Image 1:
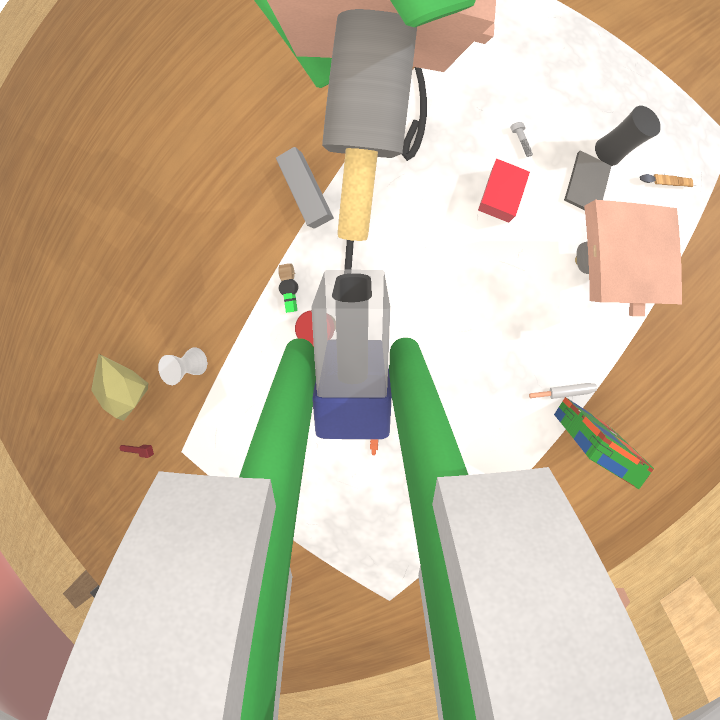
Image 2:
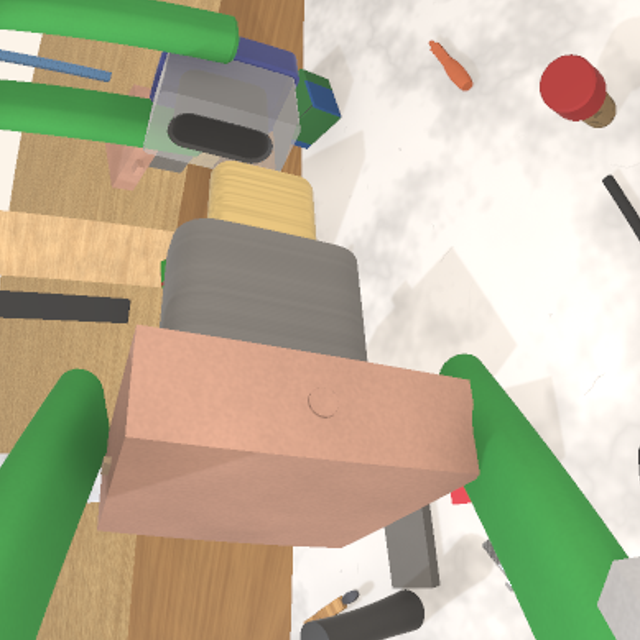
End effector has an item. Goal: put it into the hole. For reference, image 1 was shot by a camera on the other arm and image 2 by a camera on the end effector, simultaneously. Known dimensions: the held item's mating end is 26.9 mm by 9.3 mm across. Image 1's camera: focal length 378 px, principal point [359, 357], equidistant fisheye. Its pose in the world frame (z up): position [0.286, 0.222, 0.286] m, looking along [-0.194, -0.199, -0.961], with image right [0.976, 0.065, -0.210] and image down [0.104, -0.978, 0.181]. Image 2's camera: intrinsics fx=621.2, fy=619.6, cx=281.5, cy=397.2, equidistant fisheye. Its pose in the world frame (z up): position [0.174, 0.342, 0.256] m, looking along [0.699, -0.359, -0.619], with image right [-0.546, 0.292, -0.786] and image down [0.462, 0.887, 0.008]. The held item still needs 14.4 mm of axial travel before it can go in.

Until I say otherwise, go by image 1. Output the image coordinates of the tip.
[352, 233]

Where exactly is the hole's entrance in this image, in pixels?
[352, 286]

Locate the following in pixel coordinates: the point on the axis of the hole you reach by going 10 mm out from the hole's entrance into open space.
[352, 254]

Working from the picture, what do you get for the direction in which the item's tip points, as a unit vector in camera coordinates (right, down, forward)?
[-0.10, 0.88, 0.46]

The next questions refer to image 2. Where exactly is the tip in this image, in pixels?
[262, 180]

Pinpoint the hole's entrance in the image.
[220, 138]

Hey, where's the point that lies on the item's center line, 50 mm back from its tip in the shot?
[262, 348]

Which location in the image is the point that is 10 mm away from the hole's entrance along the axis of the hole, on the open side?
[219, 160]

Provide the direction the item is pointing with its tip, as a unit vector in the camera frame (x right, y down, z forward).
[-0.02, -0.90, 0.44]

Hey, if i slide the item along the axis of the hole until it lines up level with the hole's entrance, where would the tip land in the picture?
[261, 148]

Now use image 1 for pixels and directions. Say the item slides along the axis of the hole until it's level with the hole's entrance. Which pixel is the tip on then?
[352, 275]

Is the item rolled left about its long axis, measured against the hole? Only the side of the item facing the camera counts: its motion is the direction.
No

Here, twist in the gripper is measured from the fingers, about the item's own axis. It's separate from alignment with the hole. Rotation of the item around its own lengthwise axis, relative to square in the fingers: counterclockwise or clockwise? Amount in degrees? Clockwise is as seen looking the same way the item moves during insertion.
Clockwise, 20°

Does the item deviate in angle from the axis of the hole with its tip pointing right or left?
Left

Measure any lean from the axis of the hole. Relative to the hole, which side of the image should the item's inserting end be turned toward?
Right

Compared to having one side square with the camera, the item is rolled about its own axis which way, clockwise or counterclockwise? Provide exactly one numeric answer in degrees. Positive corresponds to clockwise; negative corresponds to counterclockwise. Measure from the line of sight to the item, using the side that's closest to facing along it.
-1

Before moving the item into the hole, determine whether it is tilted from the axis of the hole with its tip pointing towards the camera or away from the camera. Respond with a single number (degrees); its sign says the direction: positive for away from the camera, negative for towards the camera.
-1

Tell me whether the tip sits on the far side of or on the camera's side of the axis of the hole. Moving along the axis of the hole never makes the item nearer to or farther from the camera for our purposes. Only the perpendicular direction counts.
Far side

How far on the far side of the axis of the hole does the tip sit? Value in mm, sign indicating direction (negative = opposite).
11.5

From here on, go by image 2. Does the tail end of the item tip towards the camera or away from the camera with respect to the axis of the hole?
Away

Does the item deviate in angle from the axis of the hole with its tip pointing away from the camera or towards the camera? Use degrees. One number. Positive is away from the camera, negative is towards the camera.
-6

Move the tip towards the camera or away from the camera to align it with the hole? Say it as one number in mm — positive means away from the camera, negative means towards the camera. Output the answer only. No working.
-3.3

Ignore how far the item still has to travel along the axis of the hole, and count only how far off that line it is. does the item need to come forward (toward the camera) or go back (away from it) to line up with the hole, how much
forward, 3.3 mm
